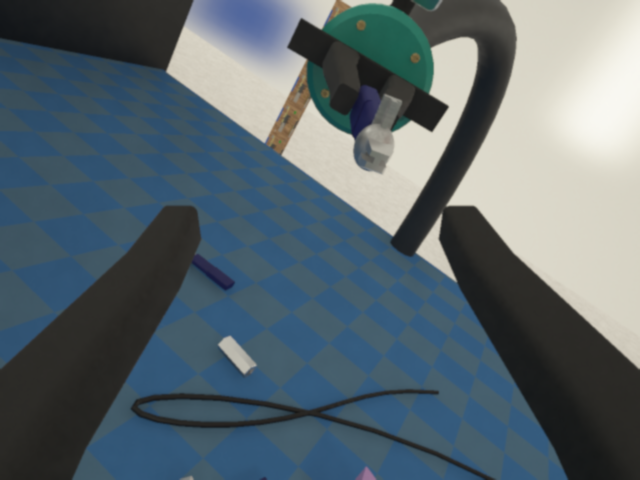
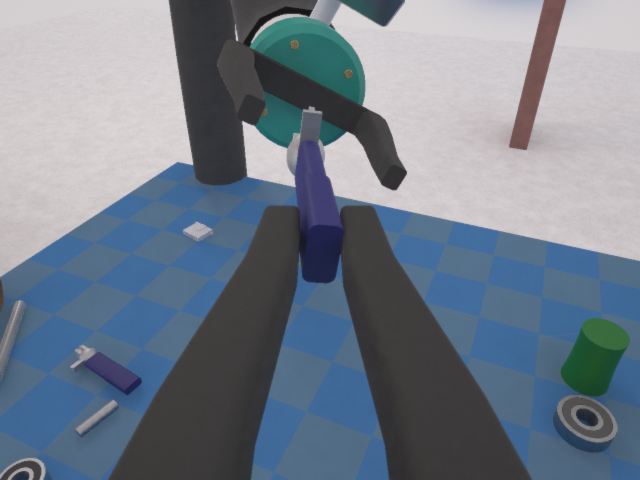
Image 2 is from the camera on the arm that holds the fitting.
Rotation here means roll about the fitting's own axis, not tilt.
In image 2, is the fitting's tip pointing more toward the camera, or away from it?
away
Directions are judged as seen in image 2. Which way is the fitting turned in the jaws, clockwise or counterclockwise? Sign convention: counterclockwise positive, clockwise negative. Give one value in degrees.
-8
